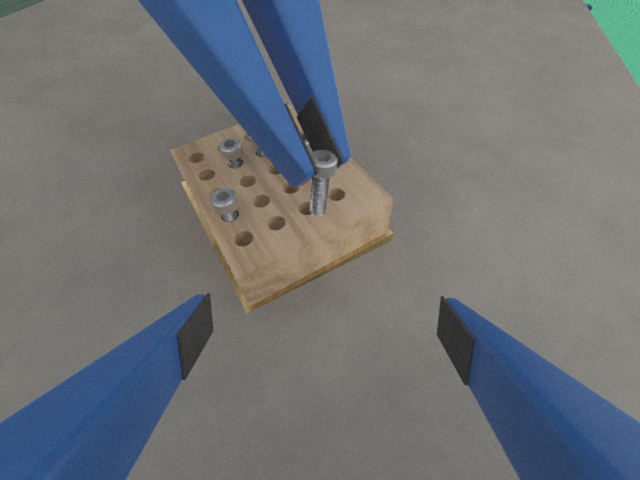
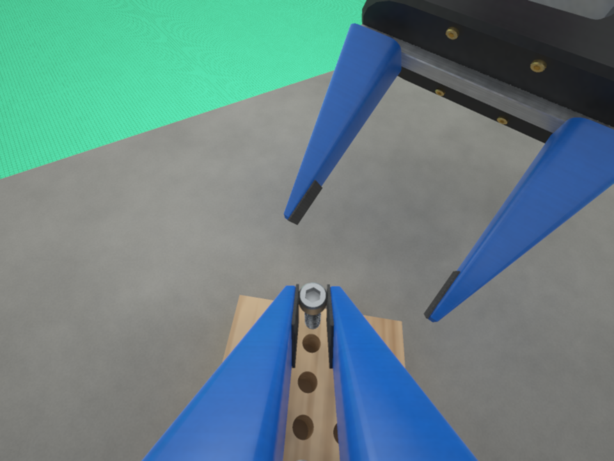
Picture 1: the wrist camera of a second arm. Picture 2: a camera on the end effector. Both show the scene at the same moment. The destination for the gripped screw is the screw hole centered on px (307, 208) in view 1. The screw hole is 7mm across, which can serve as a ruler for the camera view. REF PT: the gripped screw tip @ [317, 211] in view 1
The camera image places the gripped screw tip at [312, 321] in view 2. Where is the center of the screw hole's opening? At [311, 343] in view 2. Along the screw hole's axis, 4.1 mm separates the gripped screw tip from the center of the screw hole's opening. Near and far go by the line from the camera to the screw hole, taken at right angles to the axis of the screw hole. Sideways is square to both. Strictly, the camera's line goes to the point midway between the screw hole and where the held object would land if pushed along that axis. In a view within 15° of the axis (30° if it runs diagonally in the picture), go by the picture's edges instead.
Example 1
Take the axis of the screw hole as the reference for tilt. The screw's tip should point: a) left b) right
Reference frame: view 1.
b
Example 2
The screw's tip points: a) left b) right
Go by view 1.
a
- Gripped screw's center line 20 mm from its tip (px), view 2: [312, 299]
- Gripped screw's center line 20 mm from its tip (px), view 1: [322, 166]
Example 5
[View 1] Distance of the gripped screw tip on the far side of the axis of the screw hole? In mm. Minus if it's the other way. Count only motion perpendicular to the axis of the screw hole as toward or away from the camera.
-5.5
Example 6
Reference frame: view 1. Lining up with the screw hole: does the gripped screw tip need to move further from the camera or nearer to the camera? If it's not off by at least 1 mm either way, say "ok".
Further
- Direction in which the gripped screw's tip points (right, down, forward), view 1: [-0.07, 0.67, 0.73]
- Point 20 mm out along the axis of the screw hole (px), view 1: [303, 169]
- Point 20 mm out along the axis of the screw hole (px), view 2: [320, 324]
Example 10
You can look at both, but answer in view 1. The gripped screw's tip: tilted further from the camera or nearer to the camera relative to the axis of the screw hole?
Nearer
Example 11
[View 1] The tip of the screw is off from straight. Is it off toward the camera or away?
toward
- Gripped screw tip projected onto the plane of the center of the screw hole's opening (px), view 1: [318, 218]
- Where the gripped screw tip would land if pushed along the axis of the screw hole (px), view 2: [311, 325]
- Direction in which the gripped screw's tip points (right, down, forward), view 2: [0.01, 0.60, 0.80]
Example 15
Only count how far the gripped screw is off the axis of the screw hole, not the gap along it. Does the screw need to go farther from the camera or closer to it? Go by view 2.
Closer to the camera, by 5.9 mm.
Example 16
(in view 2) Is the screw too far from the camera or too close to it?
Too far from the camera, by 5.9 mm.
